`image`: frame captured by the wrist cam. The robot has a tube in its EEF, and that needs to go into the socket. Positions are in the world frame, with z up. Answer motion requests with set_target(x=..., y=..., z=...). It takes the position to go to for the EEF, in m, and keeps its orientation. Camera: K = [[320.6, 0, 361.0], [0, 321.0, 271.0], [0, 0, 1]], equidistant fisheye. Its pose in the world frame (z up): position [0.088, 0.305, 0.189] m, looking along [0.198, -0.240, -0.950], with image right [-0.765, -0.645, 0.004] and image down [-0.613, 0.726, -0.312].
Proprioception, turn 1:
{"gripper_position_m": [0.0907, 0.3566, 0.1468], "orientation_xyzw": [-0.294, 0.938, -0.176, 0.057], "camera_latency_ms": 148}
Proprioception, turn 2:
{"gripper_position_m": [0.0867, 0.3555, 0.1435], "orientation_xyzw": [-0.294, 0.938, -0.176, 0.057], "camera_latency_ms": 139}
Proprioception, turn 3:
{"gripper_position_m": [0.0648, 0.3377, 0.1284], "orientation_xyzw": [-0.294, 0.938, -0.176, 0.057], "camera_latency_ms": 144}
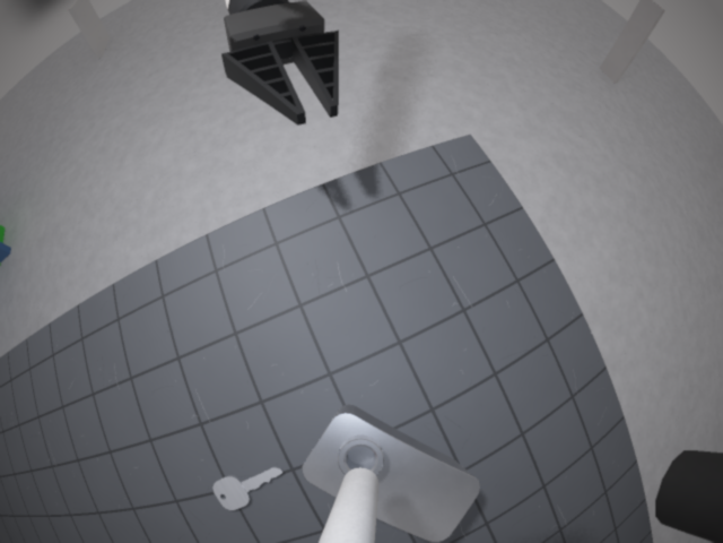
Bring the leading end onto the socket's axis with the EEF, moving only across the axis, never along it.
set_target(x=0.0649, y=0.3375, z=0.1284)

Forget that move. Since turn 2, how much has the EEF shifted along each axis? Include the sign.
[-0.0219, -0.0178, -0.0151]

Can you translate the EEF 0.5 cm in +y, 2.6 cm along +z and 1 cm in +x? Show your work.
Now at [0.0648, 0.3377, 0.1284]
Move by [0.0100, 0.0050, 0.0260]
x: 0.0648 + 0.0100 = 0.0748
y: 0.3377 + 0.0050 = 0.3427
z: 0.1284 + 0.0260 = 0.1544
Answer: set_target(x=0.0748, y=0.3427, z=0.1544)
